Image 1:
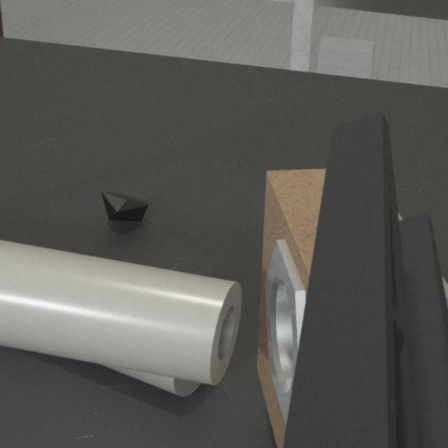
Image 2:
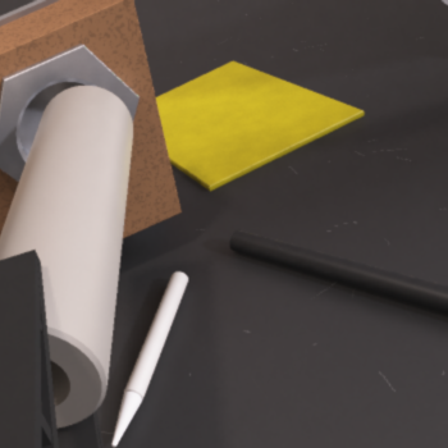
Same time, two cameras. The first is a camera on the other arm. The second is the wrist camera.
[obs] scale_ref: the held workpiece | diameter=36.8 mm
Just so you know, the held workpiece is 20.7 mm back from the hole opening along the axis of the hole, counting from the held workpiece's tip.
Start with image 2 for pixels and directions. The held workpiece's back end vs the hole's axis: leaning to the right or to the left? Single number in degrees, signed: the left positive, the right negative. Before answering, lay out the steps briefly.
Tip at (86, 130)
50 mm back along its center line: (71, 196)
If it were straight, that would be at (134, 179)
The difference has a component of 57.3 px to the left
At about 2.83 px/mm, that's 57.3 / 2.83 = 20.2 mm
Its back end leans asin(20.2 / 50) = 24° that way, so its tip points to the right
=> +24
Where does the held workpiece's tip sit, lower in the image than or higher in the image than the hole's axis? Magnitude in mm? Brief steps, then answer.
Tip at (86, 130), hole at (65, 130)
Gap along the axis ≈ 20.7 mm
Pushed straight in, it lands at (70, 114)
Its miss has a component of 15.0 px toward the top of the picture
Scale that way ≈ 2.33 px/mm
Offset = 15.0 / 2.33 = 6.4 mm
=> 6.4 mm higher
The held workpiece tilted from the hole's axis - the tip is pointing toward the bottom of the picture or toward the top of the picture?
up
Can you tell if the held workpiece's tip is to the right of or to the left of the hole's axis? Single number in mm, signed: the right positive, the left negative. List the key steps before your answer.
Tip at (86, 130), hole at (65, 130)
Gap along the axis ≈ 20.7 mm
Pushed straight in, it lands at (70, 114)
Its miss has a component of 4.5 px to the right
Scale that way ≈ 2.27 px/mm
Offset = 4.5 / 2.27 = 2.0 mm
=> +2.0
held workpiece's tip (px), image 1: (226, 332)
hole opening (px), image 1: (280, 332)
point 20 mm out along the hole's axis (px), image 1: (226, 338)
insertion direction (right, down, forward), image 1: [0.95, -0.03, 0.32]
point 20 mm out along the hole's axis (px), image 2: (80, 146)
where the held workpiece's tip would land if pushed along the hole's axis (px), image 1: (283, 327)
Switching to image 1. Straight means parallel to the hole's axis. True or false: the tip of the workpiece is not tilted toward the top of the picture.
True
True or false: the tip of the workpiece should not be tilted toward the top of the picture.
False
